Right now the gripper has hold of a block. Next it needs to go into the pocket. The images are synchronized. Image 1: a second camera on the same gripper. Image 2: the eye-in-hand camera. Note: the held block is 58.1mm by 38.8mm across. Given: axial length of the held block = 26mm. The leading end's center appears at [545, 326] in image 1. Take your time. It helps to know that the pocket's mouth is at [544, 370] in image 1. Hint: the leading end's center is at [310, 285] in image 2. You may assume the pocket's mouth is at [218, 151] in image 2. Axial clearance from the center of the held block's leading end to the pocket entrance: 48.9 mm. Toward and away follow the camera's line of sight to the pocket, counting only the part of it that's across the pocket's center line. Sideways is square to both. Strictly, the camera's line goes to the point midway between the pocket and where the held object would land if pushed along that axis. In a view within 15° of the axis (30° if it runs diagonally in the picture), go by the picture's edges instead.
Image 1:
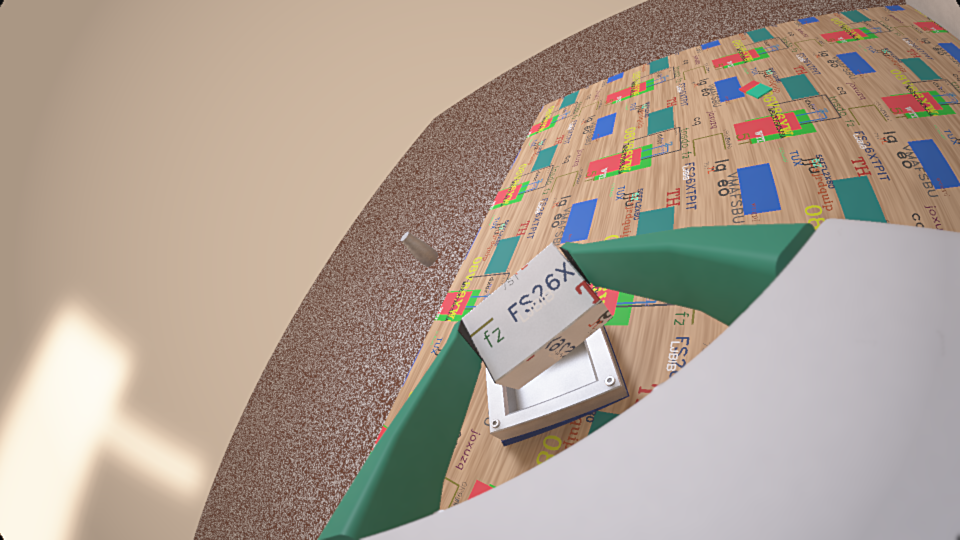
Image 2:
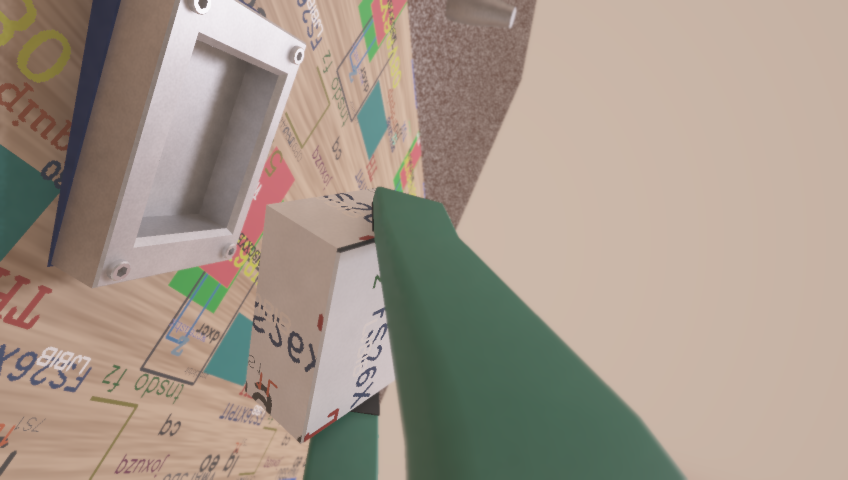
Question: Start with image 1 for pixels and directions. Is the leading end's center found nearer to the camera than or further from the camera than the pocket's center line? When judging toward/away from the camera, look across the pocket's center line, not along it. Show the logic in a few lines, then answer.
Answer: Image 1: leading end at [545, 326], pocket at [544, 370]
Image 2: leading end at [310, 285], pocket at [218, 151]
Let g be the gap along the axis, d the offset away from image 1's camera, and s the offset to the right in image 1
s ≈ 17.5 mm
In image 1 it looks 15.6 mm out along the axis: 0.6 g + 0.8 d - 0.05 s = 15.6
In image 2 it looks 23.6 mm across the axis (down is positive): -0.59 d + 0.8 s = 23.6
Solving: g = 49.2 mm, d = -16.3 mm
Answer: nearer
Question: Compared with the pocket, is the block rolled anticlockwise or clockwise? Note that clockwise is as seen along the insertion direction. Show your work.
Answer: Across its leading end, its midline runs from [503, 358] to [589, 290]
Matched to the pocket, that would run from [498, 347] to [596, 301]
So it's rolled about 14° anticlockwise
Answer: anticlockwise
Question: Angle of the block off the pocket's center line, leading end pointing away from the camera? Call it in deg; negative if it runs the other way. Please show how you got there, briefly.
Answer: If it were straight, the block would be seen about 42° from end-on
It's seen about 27° from end-on
Its tail end leans 42 - 27 = 15° nearer to the camera, so its leading end points further from the camera
Answer: 15
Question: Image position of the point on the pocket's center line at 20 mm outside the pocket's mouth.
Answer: [530, 356]
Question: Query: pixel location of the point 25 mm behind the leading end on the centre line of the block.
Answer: [525, 311]
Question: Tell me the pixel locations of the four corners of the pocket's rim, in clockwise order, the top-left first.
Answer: [502, 362], [579, 328], [594, 379], [507, 412]
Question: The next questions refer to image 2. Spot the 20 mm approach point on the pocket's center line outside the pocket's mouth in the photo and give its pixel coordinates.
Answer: [269, 176]
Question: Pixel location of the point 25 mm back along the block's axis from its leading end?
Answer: [371, 328]
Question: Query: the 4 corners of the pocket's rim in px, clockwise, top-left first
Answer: [201, 41], [283, 77], [230, 230], [141, 240]
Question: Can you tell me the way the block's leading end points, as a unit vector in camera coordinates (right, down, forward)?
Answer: [-0.78, -0.42, 0.47]
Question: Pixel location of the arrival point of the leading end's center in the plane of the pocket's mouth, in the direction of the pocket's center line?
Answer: [180, 216]
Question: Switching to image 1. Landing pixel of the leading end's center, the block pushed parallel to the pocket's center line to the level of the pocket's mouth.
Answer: [579, 366]
